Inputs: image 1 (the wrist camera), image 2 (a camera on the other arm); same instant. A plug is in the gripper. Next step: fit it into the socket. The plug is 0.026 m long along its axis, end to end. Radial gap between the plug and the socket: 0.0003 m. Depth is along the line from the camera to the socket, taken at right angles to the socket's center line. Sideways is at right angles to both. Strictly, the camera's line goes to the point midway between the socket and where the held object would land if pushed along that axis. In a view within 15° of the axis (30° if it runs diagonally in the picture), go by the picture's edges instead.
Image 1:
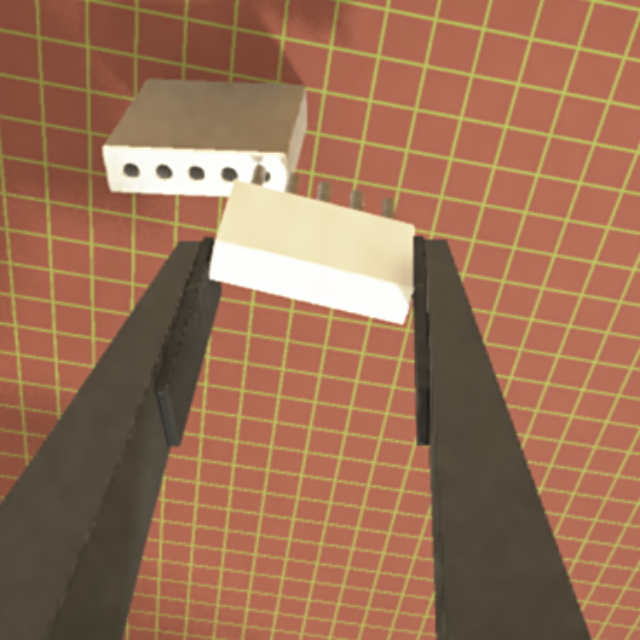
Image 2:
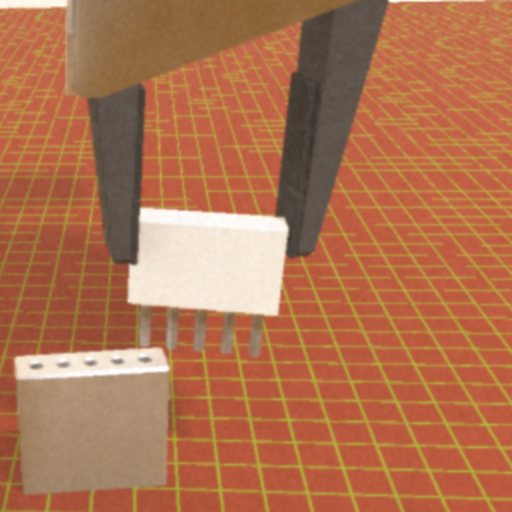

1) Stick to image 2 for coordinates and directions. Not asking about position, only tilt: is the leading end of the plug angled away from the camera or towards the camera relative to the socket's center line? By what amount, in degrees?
0°
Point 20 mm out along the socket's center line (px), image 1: (164, 243)
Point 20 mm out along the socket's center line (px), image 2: (89, 264)
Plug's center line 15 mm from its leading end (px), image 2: (204, 275)
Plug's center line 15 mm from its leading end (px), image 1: (318, 239)
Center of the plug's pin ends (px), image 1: (325, 186)

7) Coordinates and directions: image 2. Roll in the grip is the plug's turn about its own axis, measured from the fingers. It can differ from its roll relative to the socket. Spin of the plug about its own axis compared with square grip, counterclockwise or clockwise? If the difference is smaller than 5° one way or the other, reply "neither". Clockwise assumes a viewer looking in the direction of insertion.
Clockwise
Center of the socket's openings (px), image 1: (196, 174)
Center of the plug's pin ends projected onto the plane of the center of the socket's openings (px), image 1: (326, 181)

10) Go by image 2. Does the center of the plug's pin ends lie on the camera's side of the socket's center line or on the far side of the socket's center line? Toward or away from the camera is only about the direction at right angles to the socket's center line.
Far side
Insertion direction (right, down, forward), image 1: [0.03, -0.59, 0.80]
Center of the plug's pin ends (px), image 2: (198, 348)
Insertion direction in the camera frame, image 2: [0.03, 0.90, 0.43]

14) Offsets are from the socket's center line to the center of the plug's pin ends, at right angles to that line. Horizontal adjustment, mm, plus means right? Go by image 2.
-20.0 mm

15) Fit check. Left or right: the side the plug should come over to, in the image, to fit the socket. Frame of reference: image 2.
Left
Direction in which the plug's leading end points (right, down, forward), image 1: [0.00, -0.59, 0.81]

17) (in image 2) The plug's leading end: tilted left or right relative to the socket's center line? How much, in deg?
2° left

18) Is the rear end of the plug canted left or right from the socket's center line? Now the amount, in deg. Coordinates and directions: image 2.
2° right
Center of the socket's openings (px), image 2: (90, 361)

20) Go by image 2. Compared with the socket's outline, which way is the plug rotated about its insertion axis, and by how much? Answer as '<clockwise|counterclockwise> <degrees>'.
clockwise 15
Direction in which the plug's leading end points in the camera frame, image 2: [0.00, 0.90, 0.43]
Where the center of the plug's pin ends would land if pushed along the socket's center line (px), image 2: (198, 356)
